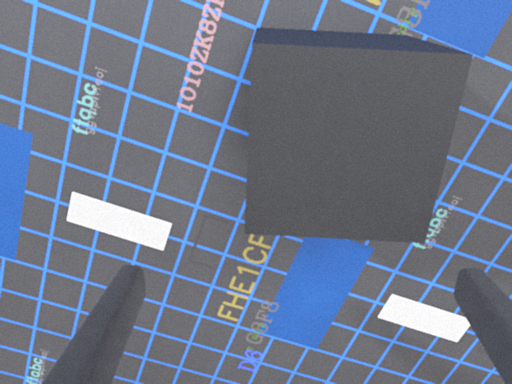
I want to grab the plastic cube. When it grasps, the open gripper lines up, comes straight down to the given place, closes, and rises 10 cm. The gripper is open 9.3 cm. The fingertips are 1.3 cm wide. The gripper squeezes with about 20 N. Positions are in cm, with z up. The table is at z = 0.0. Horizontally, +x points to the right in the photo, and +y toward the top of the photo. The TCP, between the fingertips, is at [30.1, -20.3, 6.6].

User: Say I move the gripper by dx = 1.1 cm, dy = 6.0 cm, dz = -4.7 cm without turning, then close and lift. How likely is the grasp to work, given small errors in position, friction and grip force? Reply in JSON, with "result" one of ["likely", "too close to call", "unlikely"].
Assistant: {"result": "likely"}
